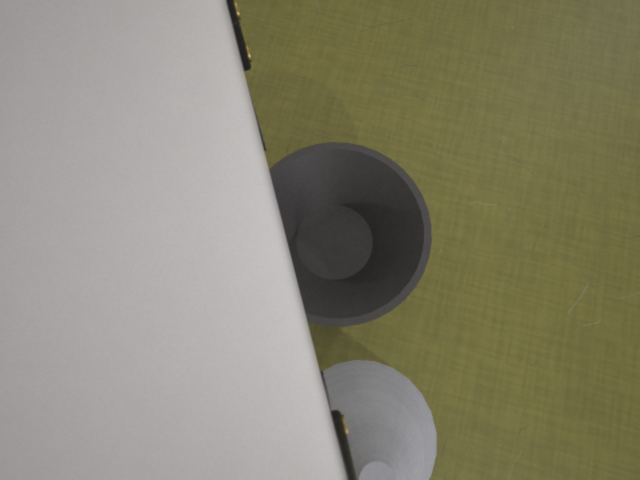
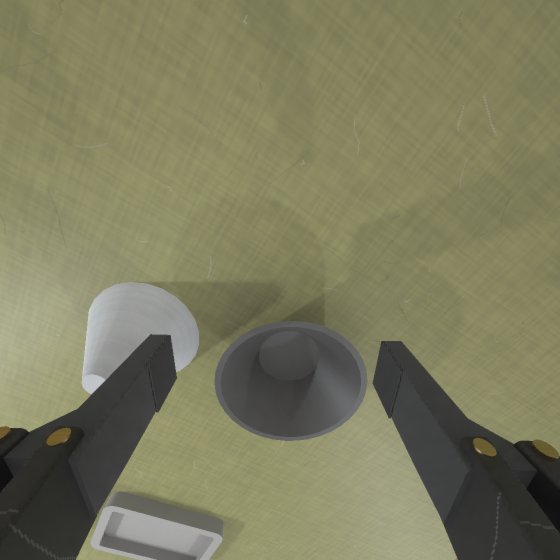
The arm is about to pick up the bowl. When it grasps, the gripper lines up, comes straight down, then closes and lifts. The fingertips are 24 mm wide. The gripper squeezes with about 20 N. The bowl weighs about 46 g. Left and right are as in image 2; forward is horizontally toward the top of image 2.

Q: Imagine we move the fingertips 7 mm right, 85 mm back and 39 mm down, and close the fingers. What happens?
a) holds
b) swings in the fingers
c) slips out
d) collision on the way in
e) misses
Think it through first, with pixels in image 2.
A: Open fingertips: (223, 419) and (349, 422)
Their height above the table: 11 mm
Way in: clear.
The fingers overlap it by 20 mm from their tips.
They meet a corner or a slope.
That's too steep for friction to hold.
Answer: c
